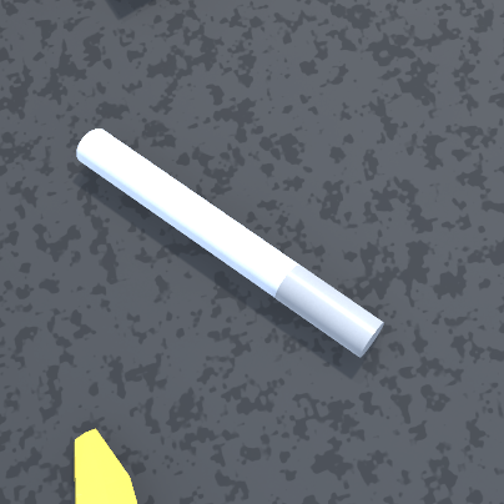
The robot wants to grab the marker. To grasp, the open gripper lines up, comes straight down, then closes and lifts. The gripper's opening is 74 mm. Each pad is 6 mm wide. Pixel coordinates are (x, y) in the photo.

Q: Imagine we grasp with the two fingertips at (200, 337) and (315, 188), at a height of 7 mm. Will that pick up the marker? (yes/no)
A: yes
